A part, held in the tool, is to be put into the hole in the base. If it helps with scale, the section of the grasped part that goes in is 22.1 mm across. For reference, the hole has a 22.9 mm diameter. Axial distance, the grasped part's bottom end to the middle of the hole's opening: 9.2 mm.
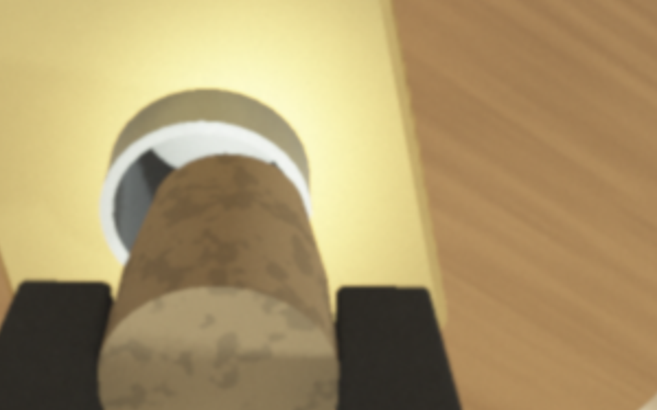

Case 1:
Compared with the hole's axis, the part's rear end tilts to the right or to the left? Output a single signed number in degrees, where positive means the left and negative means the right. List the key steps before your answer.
Leading end at [229, 218]
20 mm back along its center line: [221, 339]
If it were straight, that would be at [219, 332]
The difference has a component of 2.3 px to the right
At about 9.98 px/mm, that's 2.3 / 9.98 = 0.2 mm
Its rear end leans asin(0.2 / 20) = 1° that way, so its leading end points to the left
=> -1
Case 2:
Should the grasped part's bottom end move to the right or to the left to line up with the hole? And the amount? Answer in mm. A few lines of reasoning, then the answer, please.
Leading end at [229, 218], hole at [205, 214]
Gap along the axis ≈ 9.2 mm
Pushed straight in, it lands at [232, 174]
Its miss has a component of 23.3 px to the right
Scale that way ≈ 8.24 px/mm
Offset = 23.3 / 8.24 = 2.8 mm
=> left, 2.8 mm
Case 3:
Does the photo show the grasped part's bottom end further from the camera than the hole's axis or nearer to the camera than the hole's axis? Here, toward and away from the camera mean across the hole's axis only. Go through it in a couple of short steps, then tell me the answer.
Leading end at [229, 218], hole at [205, 214]
Gap along the axis ≈ 9.2 mm
Pushed straight in, it lands at [232, 174]
Its miss has a component of 42.4 px nearer to the camera
Scale that way ≈ 6.98 px/mm
Offset = 42.4 / 6.98 = 6.1 mm
=> nearer
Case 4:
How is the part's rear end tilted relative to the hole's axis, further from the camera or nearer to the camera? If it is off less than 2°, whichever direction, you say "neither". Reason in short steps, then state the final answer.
If it were straight, the part would be seen about 34° from end-on
It's seen about 37° from end-on
Its rear end leans 37 - 34 = 3° further from the camera, so its leading end points nearer to the camera
=> further
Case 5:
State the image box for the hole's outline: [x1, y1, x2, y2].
[112, 133, 298, 290]
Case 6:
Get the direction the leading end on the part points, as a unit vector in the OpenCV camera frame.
[0.00, -0.45, 0.90]
